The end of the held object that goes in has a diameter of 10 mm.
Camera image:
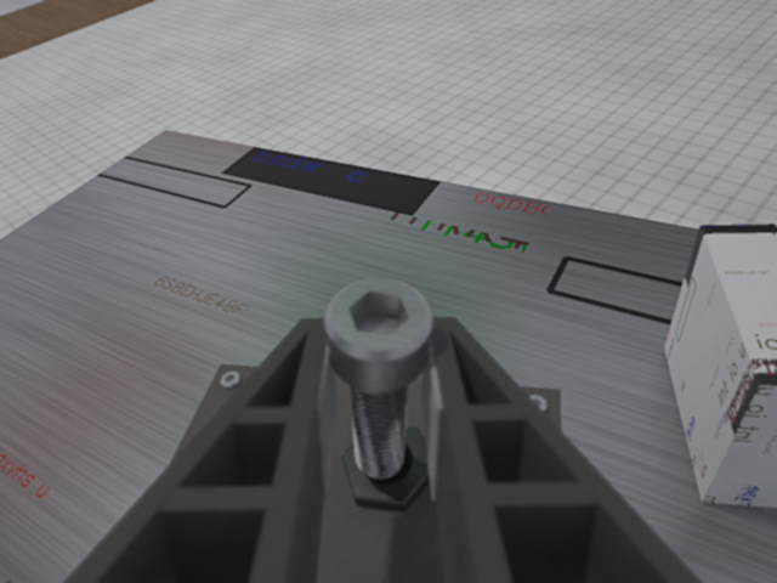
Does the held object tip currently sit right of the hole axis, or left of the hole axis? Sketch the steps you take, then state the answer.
Tip at (379, 456), hole at (387, 460)
Gap along the axis ≈ 4.0 mm
Pushed straight in, it lands at (382, 466)
Its miss has a component of 6.1 px left
Scale that way ≈ 4.82 px/mm
Offset = 6.1 / 4.82 = 1.3 mm
Final answer: Left

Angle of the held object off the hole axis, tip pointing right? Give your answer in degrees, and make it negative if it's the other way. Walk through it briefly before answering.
Tip at (379, 456)
30 mm back along its center line: (379, 373)
If it were straight, that would be at (352, 362)
The difference has a component of 22.6 px right
At about 6.07 px/mm, that's 22.6 / 6.07 = 3.7 mm
Its rear end leans asin(3.7 / 30) = 7° that way, so its tip points left
Final answer: -7

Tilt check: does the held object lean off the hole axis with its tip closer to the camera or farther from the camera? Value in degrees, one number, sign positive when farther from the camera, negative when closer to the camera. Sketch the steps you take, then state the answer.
Tip at (379, 456)
30 mm back along its center line: (379, 373)
If it were straight, that would be at (352, 362)
The difference has a component of 16.3 px closer to the camera
At about 4.65 px/mm, that's 16.3 / 4.65 = 3.5 mm
Its rear end leans asin(3.5 / 30) = 7° that way, so its tip points farther from the camera
Final answer: 7

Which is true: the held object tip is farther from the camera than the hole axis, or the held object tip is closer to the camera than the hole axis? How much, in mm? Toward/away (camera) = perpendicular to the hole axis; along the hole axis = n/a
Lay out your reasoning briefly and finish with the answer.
Tip at (379, 456), hole at (387, 460)
Gap along the axis ≈ 4.0 mm
Pushed straight in, it lands at (382, 466)
Its miss has a component of 4.5 px closer to the camera
Scale that way ≈ 4.29 px/mm
Offset = 4.5 / 4.29 = 1.0 mm
Final answer: Closer, 1.0 mm

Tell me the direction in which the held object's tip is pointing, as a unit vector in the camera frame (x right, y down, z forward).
[-0.01, 0.67, 0.74]
